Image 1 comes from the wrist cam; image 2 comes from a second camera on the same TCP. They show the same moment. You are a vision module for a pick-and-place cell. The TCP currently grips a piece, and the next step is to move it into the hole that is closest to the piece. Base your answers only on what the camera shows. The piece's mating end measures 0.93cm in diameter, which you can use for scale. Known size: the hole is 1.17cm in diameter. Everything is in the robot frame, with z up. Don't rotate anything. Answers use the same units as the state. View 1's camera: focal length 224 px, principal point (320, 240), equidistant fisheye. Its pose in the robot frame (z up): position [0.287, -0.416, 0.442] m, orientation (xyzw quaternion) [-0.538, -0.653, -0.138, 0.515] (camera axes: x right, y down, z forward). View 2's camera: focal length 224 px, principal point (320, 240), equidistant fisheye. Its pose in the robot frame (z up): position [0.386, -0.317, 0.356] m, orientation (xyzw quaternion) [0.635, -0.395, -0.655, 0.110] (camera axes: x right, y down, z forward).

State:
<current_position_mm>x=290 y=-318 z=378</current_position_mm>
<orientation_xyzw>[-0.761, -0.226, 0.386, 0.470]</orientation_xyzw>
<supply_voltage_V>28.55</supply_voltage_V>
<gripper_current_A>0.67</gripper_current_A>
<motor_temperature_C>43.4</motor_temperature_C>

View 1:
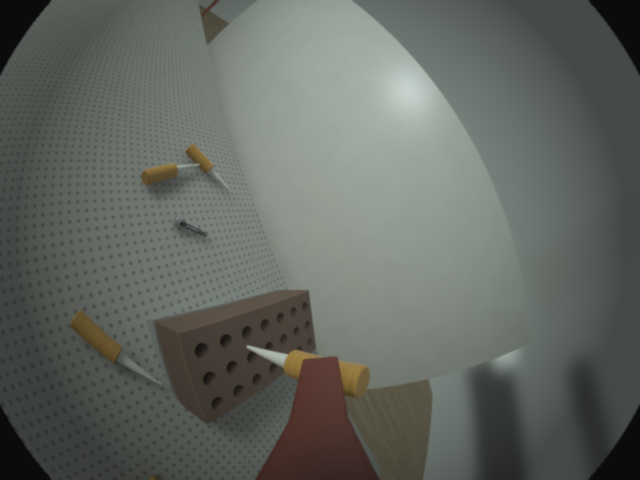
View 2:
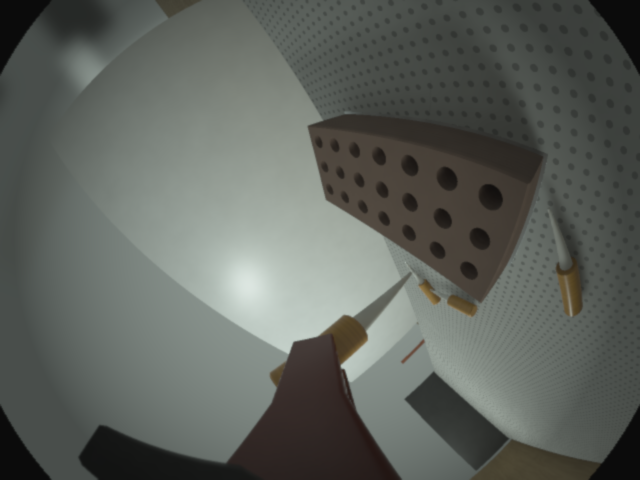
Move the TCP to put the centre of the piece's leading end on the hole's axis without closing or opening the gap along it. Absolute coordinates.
x=290 y=-318 z=378
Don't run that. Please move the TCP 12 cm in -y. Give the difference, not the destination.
x=0 y=-120 z=0
